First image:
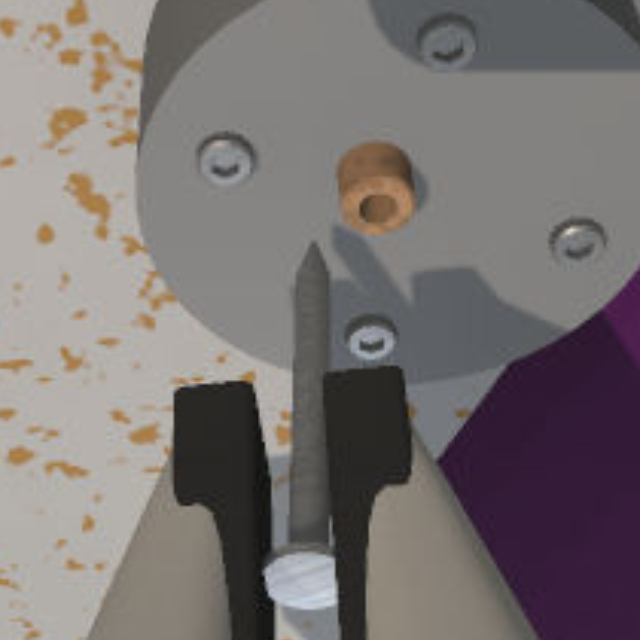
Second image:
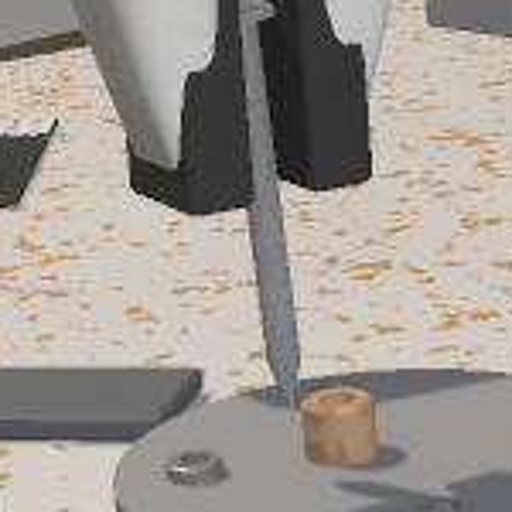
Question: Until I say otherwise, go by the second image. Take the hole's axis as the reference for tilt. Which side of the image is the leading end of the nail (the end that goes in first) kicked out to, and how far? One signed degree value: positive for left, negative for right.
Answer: -2.8°
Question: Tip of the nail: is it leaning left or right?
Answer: Right.
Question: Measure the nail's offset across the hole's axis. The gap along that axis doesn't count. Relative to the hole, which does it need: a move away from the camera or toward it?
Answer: away
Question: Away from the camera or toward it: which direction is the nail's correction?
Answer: Away from the camera.
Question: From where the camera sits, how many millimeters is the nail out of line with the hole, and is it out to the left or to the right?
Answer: 4 mm, to the left
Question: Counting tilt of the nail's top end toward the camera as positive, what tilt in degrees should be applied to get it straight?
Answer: -1.8°
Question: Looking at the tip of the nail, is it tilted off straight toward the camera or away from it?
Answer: Away
